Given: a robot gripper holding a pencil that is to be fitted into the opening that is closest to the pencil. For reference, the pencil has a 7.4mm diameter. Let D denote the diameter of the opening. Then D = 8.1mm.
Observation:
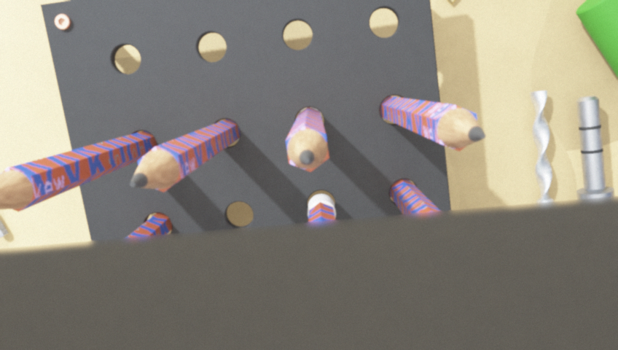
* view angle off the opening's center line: 13°
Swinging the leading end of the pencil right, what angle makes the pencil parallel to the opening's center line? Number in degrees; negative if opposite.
0
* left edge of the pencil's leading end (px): (311, 206)
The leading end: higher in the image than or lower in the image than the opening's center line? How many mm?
0.0 mm
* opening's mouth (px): (321, 204)
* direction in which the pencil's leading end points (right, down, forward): [0.00, -0.18, 0.98]
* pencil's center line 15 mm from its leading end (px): (322, 219)
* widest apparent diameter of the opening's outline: 28 px
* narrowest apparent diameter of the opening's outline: 27 px
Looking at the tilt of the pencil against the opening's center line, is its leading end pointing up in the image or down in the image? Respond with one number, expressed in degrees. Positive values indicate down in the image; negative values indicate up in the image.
-1
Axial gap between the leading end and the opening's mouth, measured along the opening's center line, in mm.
Hard to tell from nearly end-on: probably 0 to 13 mm. A look from the side would help.
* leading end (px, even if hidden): (321, 206)
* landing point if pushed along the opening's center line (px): (321, 204)
